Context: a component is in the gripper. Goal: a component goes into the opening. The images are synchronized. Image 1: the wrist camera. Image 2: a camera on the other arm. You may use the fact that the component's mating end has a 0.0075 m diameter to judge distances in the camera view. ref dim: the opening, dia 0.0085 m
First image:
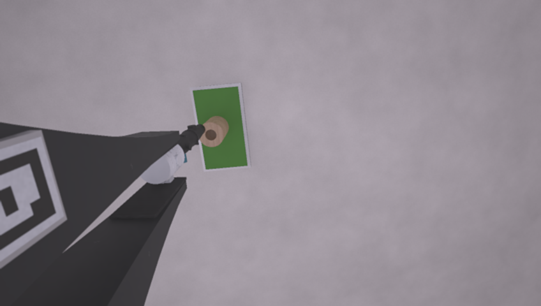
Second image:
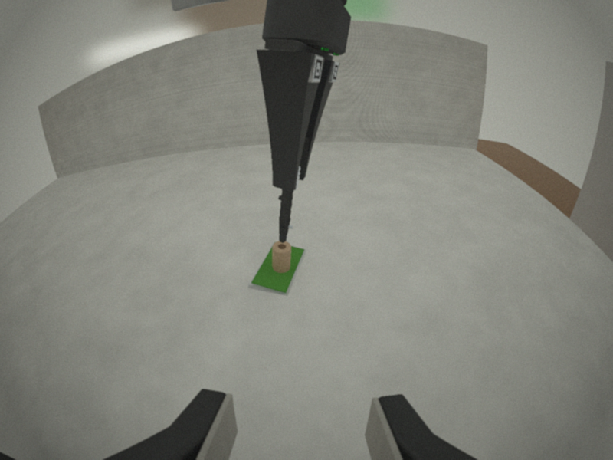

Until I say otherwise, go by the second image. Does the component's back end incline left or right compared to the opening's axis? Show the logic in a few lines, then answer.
Tip at [282, 240]
50 mm back along its center line: [287, 194]
If it were straight, that would be at [284, 194]
The difference has a component of 2.9 px right
At about 1.19 px/mm, that's 2.9 / 1.19 = 2.4 mm
Its back end leans asin(2.4 / 50) = 3° that way, so its tip points left
So: Right
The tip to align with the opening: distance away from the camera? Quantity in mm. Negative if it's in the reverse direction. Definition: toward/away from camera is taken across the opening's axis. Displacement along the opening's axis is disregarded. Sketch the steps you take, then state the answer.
The second image: tip at [282, 240], opening at [281, 246]
The first image: tip at [200, 128], opening at [210, 135]
Let g be the gap along the axis, d the offset away from the second image's camera, and s the offset to the right in the second image
s ≈ 0.4 mm
In the second image it looks 5.2 mm out along the axis: 0.76 g + 0.65 d = 5.2
In the first image it looks -8.1 mm across the axis (right is positive): 0.9 d - 0.44 s = -8.1
Solving: g = 14.4 mm, d = -8.8 mm
So: 8.8
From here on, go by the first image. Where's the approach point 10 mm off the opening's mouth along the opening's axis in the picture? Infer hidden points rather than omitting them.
[208, 138]
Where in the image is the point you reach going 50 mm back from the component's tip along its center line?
[174, 150]
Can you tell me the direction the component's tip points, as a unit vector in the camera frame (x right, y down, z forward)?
[0.02, -0.30, 0.96]
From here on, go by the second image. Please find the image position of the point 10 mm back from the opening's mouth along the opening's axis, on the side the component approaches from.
[282, 238]
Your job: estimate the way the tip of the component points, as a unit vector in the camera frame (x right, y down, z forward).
[-0.13, 0.81, 0.57]
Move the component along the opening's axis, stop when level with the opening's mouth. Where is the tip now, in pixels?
[282, 252]
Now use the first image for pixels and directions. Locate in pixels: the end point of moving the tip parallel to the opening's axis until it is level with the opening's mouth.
[205, 124]
